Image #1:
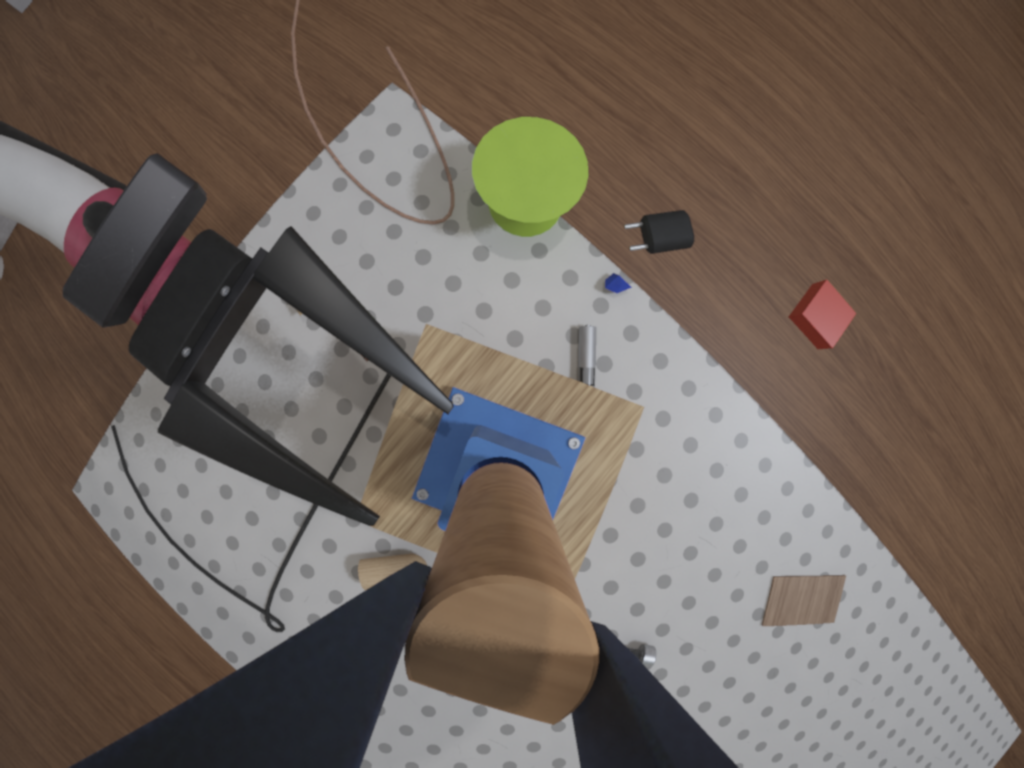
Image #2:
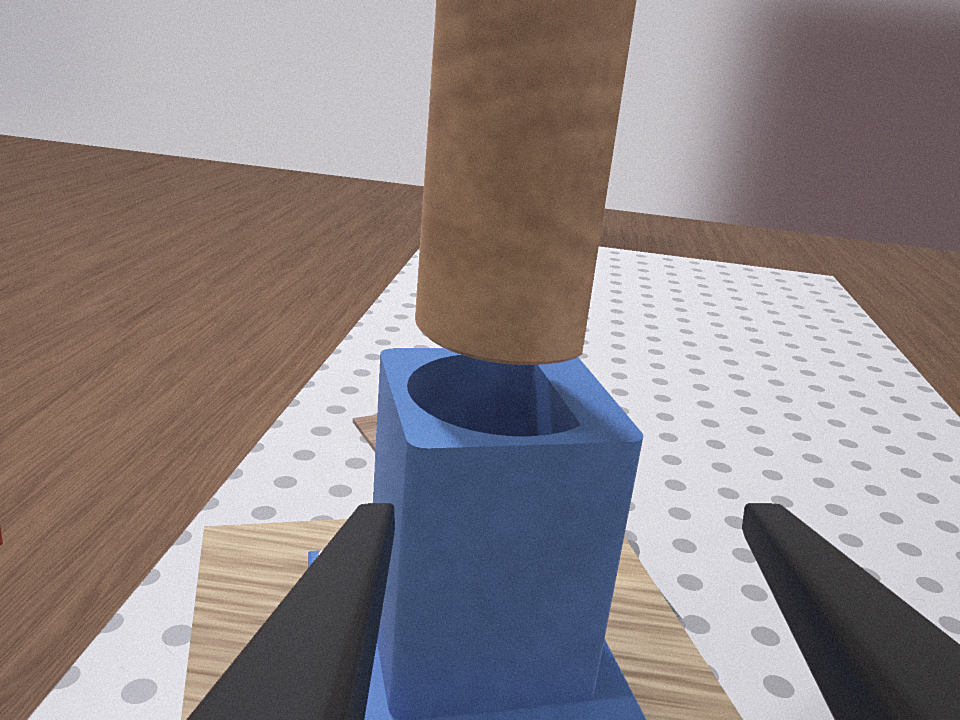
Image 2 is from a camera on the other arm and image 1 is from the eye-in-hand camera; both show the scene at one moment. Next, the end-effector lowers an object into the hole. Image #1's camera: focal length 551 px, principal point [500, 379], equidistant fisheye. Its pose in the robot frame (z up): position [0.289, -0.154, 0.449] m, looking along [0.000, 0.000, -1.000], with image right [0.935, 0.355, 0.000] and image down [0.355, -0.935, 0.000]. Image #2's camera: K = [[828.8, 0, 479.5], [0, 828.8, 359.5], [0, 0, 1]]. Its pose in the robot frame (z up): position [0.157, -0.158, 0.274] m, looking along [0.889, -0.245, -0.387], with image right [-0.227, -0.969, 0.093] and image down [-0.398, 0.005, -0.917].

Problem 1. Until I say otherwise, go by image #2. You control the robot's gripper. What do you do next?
It's lined up and straight, so guide it straight in.
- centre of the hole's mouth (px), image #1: [500, 499]
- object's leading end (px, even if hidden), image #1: [500, 505]
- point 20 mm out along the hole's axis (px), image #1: [500, 509]
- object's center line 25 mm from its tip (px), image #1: [500, 519]
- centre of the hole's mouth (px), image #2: [502, 390]
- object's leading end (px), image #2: [506, 330]
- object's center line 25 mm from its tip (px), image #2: [520, 209]
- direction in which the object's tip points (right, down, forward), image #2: [-0.09, 0.92, 0.39]
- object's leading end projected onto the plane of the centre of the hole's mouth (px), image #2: [499, 390]
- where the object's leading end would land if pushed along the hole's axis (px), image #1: [500, 498]
